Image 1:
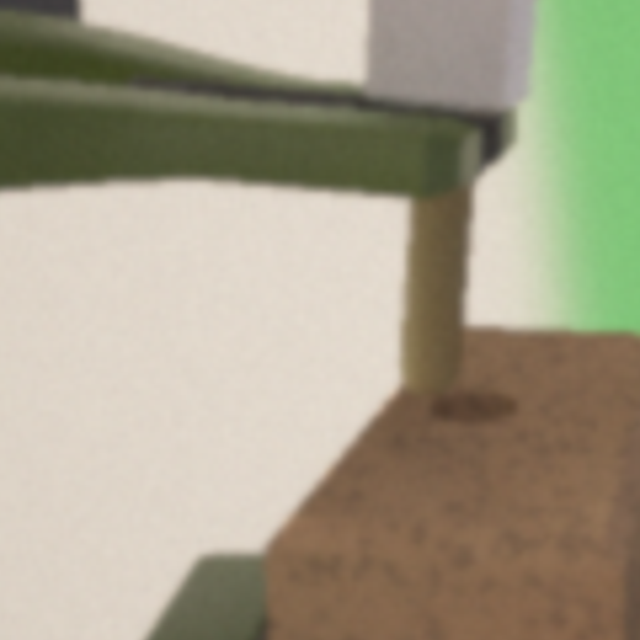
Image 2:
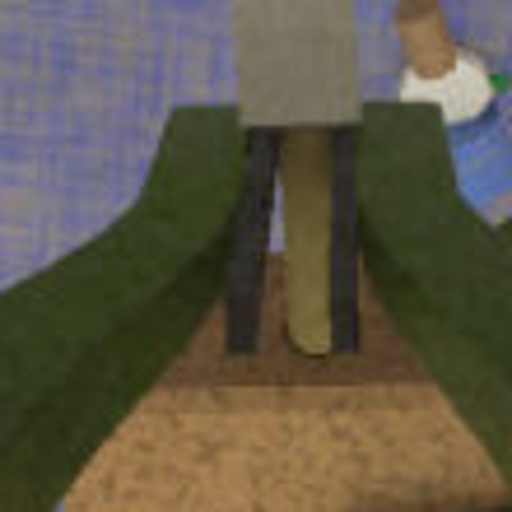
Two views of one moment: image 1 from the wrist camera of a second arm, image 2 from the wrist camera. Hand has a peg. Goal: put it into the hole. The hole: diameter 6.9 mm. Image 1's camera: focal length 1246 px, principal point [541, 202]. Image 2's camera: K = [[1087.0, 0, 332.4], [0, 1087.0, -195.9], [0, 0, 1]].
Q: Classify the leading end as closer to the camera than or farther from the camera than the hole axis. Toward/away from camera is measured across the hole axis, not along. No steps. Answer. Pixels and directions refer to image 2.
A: Closer
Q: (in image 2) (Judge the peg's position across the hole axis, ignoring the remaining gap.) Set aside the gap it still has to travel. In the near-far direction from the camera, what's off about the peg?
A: It's too near the camera.
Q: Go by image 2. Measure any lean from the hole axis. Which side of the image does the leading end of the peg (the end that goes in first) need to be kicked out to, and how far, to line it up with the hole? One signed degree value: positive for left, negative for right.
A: 2°
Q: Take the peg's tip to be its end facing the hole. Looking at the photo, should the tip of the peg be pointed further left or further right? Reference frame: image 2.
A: It should be pointed further left.
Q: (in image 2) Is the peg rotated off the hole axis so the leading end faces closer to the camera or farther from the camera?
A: Closer
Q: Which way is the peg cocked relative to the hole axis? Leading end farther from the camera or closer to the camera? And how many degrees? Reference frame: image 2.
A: 5° closer
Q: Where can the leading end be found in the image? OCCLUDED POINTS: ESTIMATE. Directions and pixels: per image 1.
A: [428, 393]
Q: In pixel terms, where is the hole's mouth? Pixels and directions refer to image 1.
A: [473, 406]
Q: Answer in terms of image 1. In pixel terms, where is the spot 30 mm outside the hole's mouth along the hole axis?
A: [464, 13]
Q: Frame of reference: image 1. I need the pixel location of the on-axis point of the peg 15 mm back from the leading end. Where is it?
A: [442, 203]
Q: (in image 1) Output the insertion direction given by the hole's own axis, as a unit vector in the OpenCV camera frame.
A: [0.01, 0.98, 0.20]
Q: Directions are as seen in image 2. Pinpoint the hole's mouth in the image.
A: [316, 331]
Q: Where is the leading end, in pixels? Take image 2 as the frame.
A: [317, 349]
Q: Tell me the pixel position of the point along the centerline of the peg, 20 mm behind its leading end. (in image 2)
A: [305, 135]
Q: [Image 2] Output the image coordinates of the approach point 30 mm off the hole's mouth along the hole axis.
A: [307, 30]
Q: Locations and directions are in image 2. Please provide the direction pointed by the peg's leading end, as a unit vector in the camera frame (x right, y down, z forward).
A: [0.05, 0.99, 0.11]
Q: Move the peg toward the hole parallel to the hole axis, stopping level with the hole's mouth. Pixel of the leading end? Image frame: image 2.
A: [318, 358]
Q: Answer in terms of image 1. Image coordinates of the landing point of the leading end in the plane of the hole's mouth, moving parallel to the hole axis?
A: [428, 405]
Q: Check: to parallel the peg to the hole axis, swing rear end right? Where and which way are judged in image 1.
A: No
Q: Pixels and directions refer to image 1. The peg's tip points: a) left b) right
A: a
